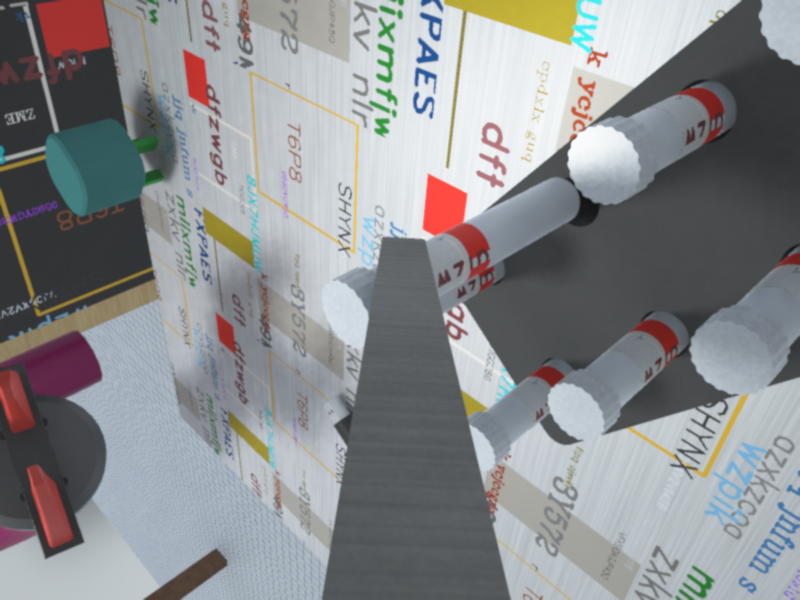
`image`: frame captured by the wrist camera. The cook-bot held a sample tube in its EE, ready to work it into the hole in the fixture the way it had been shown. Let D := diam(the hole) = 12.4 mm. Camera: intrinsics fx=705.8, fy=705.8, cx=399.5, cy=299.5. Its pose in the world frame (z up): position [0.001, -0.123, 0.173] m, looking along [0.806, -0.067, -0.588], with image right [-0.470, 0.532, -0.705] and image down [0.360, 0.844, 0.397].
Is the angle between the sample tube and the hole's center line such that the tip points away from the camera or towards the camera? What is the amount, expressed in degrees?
0°
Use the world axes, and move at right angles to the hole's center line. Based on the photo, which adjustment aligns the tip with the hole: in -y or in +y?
+y
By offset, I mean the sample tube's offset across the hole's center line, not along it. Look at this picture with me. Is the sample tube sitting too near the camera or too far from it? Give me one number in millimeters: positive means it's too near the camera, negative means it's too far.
+1.2 mm
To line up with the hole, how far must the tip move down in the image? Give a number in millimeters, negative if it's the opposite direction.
2.3
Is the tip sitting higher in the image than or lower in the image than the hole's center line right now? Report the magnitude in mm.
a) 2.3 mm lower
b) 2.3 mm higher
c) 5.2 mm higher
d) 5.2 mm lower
b
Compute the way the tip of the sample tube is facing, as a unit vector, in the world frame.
[0.00, 0.01, -1.00]
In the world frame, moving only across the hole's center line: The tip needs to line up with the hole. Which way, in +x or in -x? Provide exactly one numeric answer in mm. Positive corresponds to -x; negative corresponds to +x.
-1.4
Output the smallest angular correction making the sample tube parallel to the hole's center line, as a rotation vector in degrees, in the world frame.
[0, 0, 0]
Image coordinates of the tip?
x=561, y=198
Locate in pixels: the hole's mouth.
x=576, y=202
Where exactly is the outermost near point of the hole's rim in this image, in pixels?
x=595, y=191
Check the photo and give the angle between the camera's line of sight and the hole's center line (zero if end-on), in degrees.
38°
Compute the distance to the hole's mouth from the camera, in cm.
17.4 cm
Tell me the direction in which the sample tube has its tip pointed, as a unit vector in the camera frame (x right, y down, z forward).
[0.71, -0.39, 0.59]
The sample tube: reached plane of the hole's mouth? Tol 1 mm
No
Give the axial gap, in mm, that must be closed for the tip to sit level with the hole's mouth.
5.6 mm
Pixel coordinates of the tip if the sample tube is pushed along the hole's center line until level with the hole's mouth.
x=575, y=191
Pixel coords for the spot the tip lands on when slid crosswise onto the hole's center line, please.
x=562, y=209
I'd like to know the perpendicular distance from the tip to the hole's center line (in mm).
2.6 mm
